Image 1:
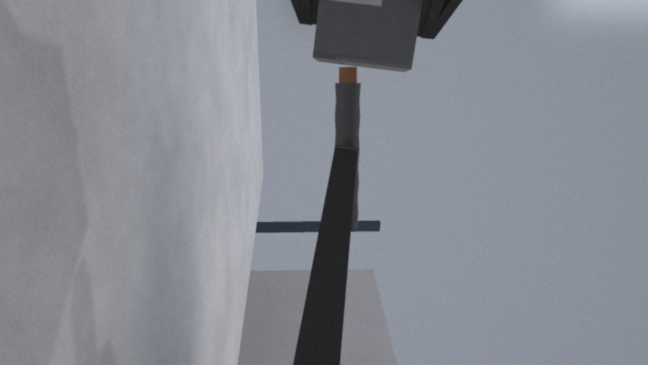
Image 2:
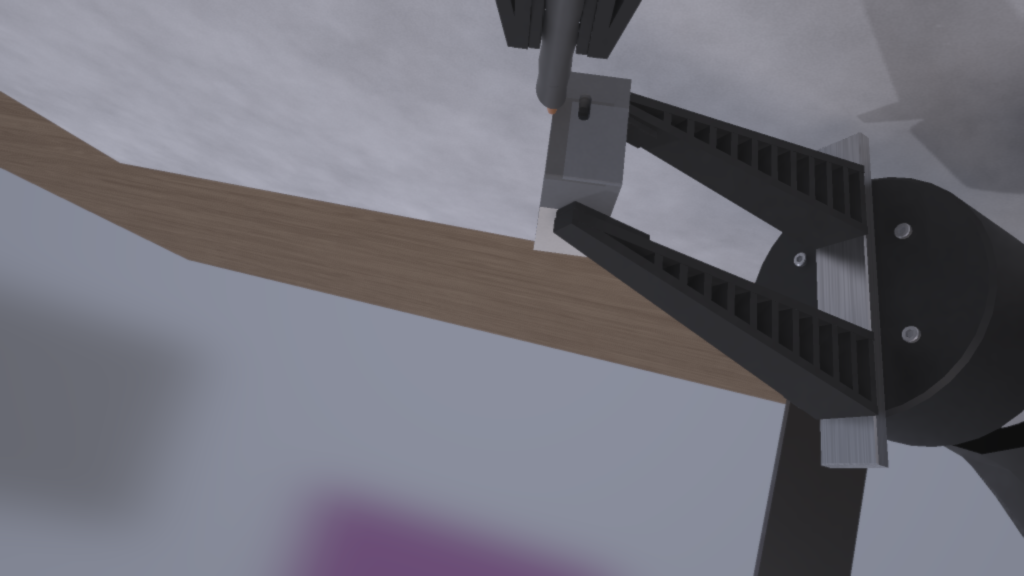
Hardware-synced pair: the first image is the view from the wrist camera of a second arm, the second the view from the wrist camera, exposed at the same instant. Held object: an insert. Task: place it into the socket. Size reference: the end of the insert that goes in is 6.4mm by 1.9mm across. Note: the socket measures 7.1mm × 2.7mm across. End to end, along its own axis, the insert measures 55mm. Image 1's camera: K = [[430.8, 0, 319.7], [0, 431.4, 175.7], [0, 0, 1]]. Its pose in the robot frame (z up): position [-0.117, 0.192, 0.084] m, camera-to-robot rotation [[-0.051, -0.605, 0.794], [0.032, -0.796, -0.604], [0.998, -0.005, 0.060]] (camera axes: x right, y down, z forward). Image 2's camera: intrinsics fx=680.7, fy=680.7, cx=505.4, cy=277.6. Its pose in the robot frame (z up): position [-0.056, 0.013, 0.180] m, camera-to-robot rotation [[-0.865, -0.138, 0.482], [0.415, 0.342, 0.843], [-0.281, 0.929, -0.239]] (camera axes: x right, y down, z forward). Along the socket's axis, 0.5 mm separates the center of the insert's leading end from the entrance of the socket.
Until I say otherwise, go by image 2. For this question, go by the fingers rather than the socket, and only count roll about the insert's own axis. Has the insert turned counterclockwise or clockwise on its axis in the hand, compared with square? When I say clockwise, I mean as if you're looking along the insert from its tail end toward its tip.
counterclockwise

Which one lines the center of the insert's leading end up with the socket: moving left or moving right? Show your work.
Tip at [549, 102], socket at [584, 107]
Gap along the axis ≈ 0.5 mm
Pushed straight in, it lands at [549, 103]
Its miss has a component of 35.5 px left
Scale that way ≈ 4.35 px/mm
Offset = 35.5 / 4.35 = 8.2 mm
So: right

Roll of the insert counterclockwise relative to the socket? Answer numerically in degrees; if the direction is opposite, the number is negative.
22

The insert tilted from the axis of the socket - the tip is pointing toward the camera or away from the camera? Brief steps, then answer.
Tip at [549, 102]
30 mm back along its center line: [561, 23]
If it were straight, that would be at [562, 7]
The difference has a component of 15.3 px toward the camera
At about 4.25 px/mm, that's 15.3 / 4.25 = 3.6 mm
Its tail end leans asin(3.6 / 30) = 7° that way, so its tip points away from the camera
So: away
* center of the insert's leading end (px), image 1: [348, 67]
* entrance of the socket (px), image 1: [346, 63]
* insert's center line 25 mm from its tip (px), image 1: [347, 143]
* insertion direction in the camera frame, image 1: [0.12, -0.97, -0.20]
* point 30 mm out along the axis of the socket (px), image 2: [605, 13]
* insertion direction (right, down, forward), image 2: [-0.02, 0.36, 0.93]
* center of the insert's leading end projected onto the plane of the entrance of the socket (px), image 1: [348, 65]
